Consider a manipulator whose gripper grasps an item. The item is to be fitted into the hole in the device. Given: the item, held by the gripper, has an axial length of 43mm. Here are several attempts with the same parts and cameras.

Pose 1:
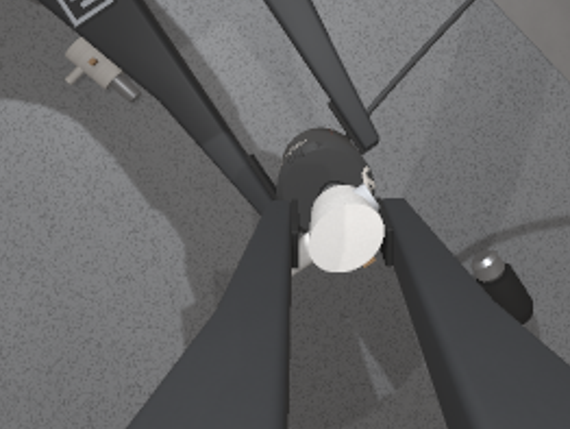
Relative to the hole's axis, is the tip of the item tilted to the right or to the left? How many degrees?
0 degrees

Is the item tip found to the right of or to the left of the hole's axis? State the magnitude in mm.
0 mm
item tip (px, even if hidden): (334, 197)
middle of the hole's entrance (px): (334, 197)

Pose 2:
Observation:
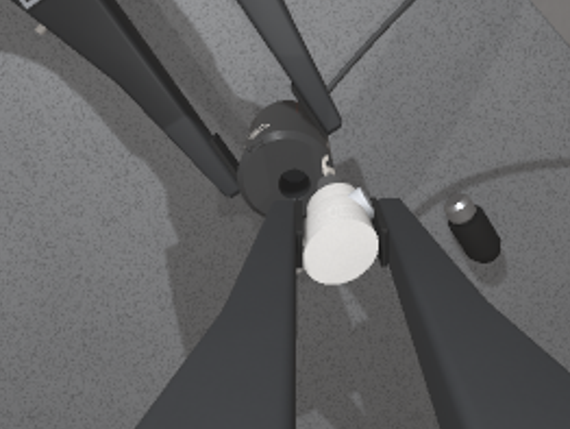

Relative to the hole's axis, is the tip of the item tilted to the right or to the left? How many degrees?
0 degrees

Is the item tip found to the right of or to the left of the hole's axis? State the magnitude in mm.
11 mm right
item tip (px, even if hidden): (330, 187)
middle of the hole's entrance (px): (294, 184)

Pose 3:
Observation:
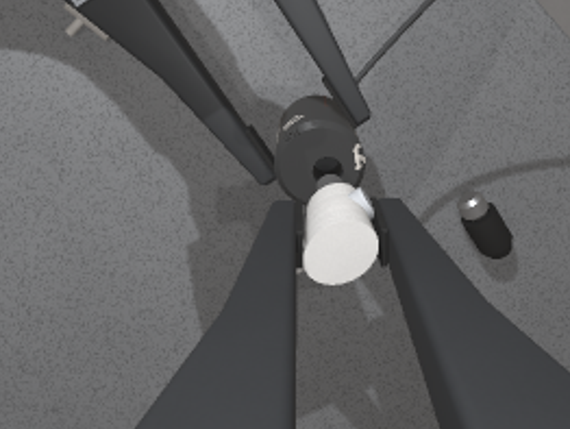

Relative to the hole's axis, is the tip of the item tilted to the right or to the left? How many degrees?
0 degrees

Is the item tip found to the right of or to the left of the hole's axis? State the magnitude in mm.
0 mm
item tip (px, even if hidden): (330, 187)
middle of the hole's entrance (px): (327, 171)

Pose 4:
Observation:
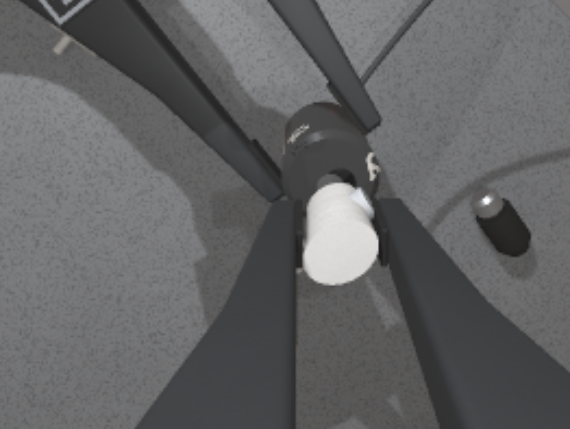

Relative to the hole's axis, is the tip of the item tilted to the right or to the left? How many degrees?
1 degree right

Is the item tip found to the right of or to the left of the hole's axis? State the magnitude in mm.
3 mm left
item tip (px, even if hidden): (330, 187)
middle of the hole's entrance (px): (340, 184)

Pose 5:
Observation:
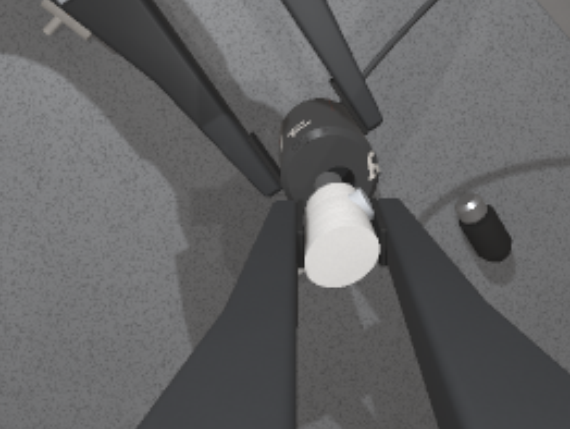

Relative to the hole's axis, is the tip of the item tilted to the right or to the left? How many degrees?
2 degrees right

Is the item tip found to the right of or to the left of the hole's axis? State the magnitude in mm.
3 mm left
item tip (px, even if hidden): (328, 184)
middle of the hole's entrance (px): (339, 182)

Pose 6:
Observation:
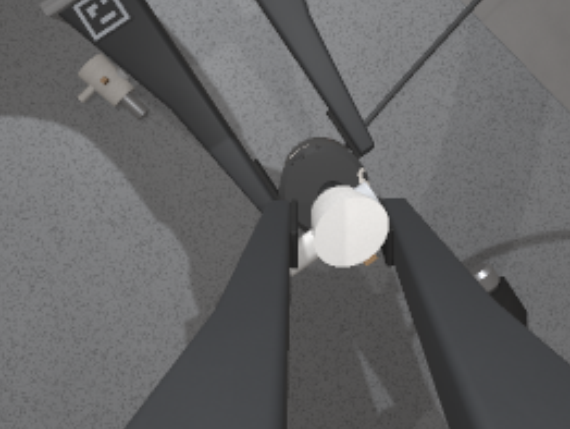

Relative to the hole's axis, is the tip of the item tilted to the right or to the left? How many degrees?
3 degrees left

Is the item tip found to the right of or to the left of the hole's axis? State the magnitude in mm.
1 mm left
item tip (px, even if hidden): (331, 201)
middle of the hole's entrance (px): (332, 196)

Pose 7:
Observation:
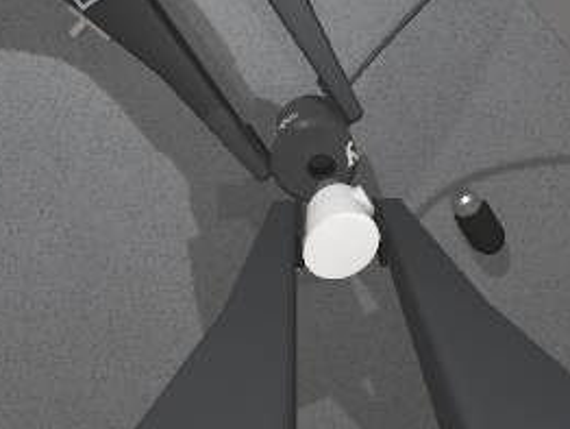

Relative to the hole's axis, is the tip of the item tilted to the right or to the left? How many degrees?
1 degree left

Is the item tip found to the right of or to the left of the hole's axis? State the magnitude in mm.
2 mm right
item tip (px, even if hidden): (330, 192)
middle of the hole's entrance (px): (321, 167)

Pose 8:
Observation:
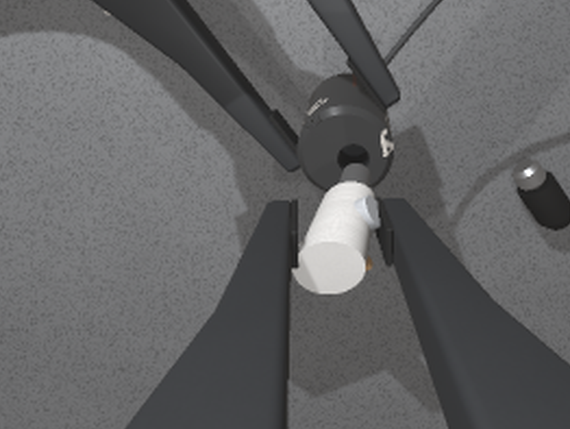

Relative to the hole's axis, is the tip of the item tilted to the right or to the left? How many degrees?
9 degrees right

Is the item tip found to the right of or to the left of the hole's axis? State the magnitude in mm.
1 mm right
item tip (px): (357, 175)
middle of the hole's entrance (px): (353, 159)
